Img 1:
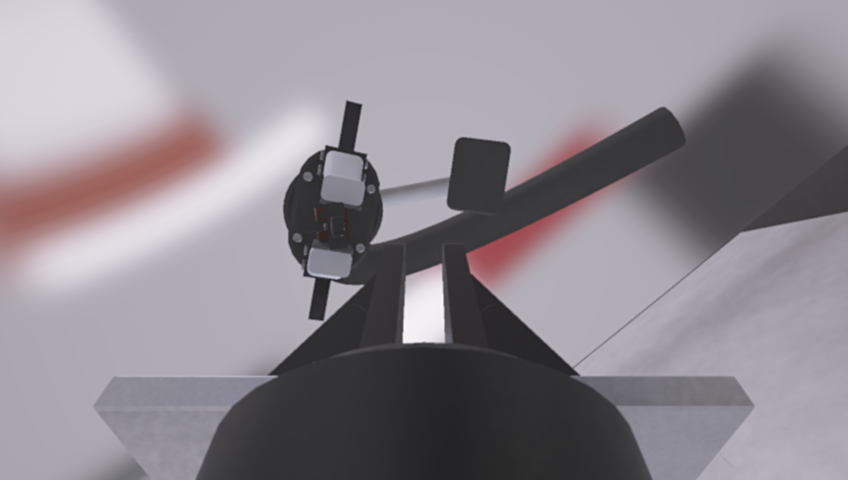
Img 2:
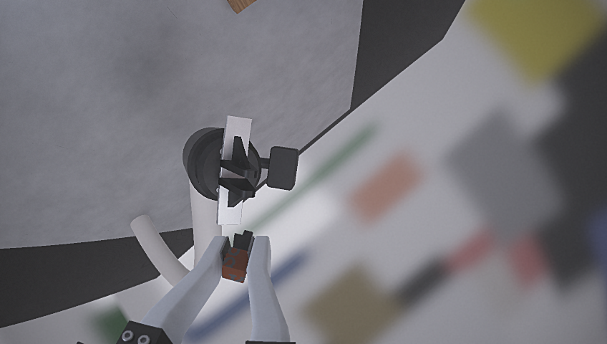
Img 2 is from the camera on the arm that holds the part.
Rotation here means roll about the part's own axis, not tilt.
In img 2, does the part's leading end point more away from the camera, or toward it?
away
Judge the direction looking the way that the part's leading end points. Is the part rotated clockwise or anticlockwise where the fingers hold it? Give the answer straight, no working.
clockwise
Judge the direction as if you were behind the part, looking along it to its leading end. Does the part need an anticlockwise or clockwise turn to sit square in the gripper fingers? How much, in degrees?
15° anticlockwise
